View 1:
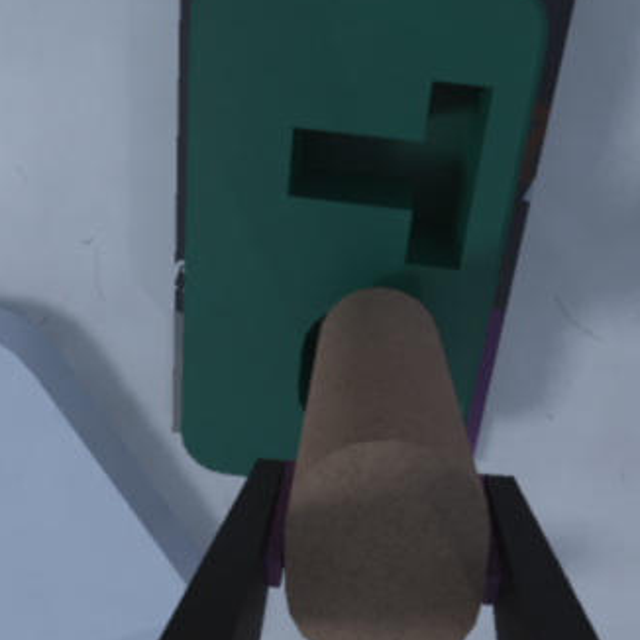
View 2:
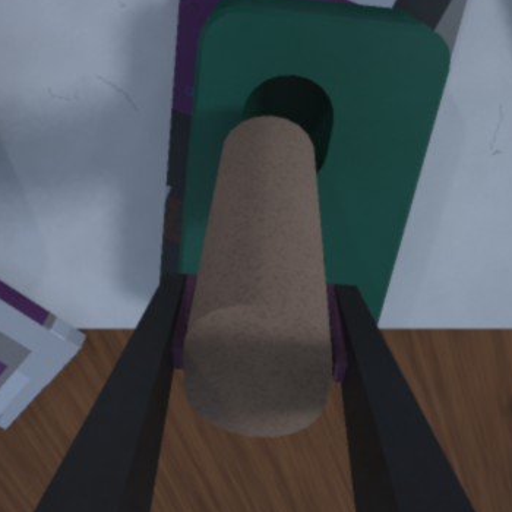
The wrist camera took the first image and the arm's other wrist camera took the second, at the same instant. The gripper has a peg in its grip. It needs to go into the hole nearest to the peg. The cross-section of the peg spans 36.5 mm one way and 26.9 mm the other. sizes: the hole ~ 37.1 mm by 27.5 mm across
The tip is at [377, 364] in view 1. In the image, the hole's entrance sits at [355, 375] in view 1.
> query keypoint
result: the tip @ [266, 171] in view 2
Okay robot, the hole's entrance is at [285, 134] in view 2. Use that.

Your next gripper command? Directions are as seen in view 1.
Tilt the peg's tail end 6.7° away from the viewer, pivoting on its tip. Twist it 4.6° clockwise, as seen from its tail end. Move the peg 5.0 mm to the left and 8.5 mm away from the viewer. Then guide it straight in.
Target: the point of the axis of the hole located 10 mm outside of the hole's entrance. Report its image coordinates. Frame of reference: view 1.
[353, 396]
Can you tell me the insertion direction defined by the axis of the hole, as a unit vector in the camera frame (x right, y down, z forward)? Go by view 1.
[0.10, -0.40, 0.91]
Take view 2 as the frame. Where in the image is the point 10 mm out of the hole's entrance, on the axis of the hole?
[286, 146]
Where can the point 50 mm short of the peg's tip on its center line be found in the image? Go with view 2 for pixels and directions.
[260, 290]
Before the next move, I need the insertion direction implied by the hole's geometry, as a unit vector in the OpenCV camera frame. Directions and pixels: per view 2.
[0.10, -0.40, 0.91]
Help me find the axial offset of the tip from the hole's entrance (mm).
9.6 mm
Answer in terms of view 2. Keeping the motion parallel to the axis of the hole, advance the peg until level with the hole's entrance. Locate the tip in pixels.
[266, 158]
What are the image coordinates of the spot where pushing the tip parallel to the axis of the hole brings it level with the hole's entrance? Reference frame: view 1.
[377, 345]
